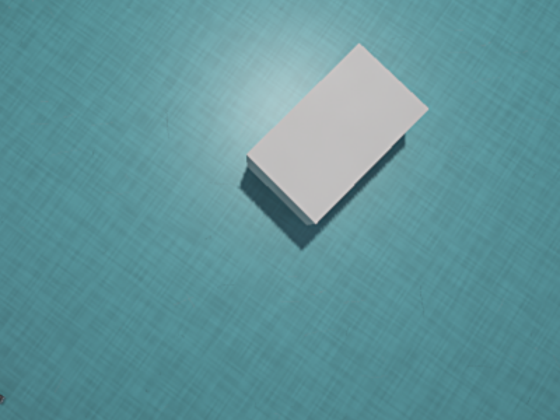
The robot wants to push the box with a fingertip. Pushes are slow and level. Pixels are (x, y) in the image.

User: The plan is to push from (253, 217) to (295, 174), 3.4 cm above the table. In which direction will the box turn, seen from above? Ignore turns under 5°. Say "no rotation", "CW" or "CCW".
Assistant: no rotation
